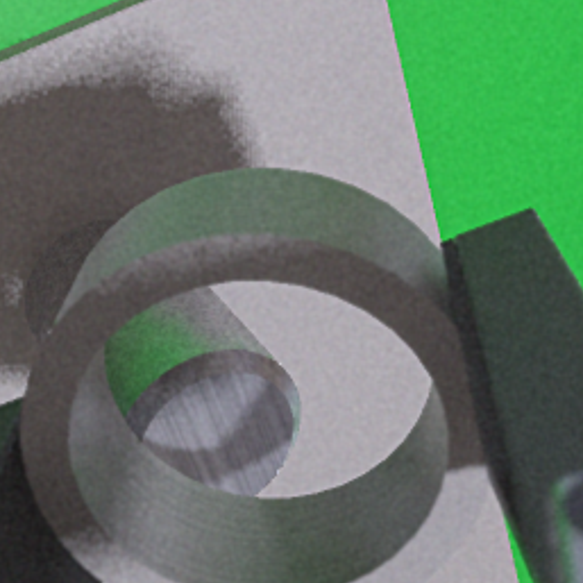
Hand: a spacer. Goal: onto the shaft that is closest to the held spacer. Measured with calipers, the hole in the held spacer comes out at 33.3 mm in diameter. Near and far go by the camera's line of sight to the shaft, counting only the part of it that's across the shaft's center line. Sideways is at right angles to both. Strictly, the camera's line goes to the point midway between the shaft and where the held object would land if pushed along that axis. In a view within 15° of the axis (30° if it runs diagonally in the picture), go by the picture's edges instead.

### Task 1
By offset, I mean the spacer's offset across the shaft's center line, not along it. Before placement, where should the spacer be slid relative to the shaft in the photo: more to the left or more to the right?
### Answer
It should be slid more to the left.
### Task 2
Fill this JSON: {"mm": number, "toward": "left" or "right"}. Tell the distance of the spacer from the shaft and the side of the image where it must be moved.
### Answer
{"mm": 10, "toward": "left"}
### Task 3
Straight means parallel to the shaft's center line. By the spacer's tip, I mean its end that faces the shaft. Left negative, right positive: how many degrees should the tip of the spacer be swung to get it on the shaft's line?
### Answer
-23°
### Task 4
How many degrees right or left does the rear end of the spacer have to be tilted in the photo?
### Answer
23° right.
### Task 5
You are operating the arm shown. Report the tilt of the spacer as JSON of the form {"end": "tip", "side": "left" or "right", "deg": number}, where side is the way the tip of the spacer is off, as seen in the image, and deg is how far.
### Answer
{"end": "tip", "side": "right", "deg": 23}
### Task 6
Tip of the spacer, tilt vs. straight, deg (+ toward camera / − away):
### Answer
-17°
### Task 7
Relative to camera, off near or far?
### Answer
Near
